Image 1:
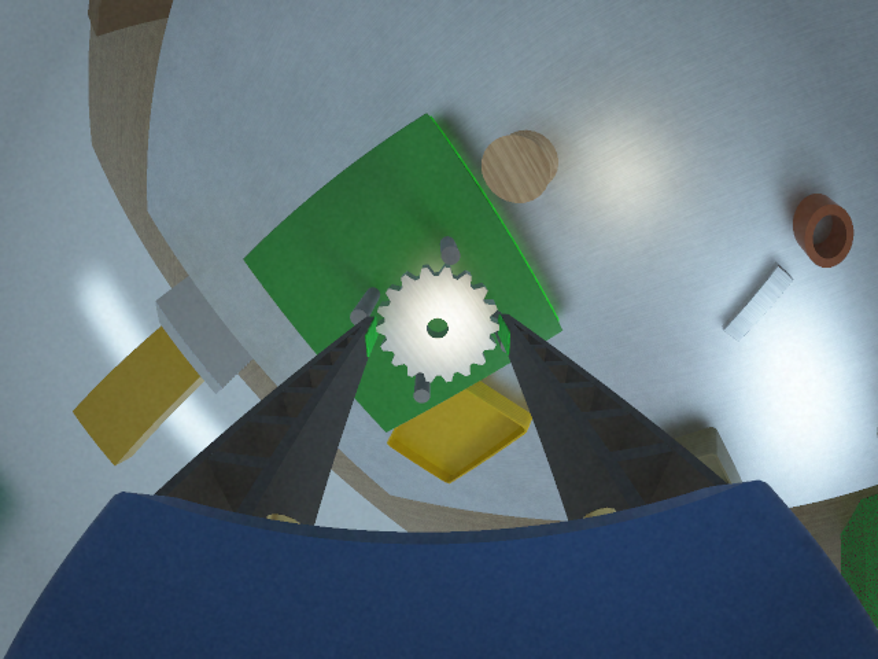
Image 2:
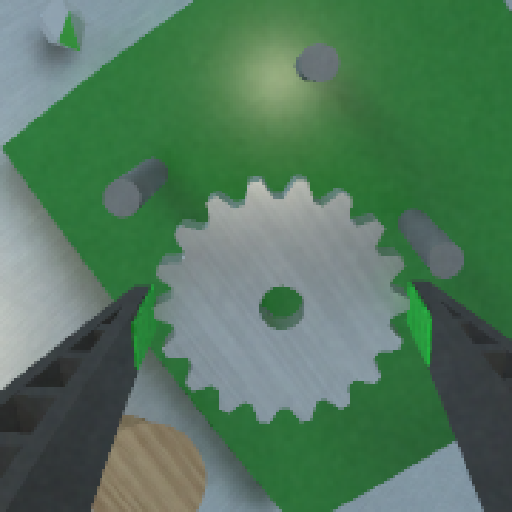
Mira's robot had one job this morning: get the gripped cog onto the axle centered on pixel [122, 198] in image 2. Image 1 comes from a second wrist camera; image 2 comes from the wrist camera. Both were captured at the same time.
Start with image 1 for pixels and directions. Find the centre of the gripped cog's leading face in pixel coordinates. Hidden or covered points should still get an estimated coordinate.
(437, 322)

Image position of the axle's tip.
(508, 345)

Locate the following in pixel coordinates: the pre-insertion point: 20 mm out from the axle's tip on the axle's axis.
(516, 361)

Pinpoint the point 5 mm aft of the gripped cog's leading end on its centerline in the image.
(437, 325)

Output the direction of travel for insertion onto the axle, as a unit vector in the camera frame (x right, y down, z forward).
[-0.01, -0.37, 0.93]

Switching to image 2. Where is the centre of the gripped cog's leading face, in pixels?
(280, 296)

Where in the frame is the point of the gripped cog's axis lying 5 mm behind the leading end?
(281, 303)

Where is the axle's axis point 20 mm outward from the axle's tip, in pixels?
(103, 213)

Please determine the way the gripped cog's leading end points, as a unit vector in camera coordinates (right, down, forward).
[-0.04, -0.32, 0.95]

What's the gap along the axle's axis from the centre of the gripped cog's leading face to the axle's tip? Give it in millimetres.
17.9 mm

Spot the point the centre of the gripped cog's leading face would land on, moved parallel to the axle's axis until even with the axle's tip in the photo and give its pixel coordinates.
(280, 275)

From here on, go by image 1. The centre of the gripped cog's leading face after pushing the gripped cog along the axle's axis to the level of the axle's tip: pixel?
(437, 310)

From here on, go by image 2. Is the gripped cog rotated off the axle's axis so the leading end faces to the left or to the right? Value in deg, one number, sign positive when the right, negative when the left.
-2

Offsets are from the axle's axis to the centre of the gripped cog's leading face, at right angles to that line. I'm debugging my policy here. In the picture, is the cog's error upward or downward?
Downward

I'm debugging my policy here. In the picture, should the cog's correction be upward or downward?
Upward

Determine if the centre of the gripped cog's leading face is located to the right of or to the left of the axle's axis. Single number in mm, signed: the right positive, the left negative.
39.5
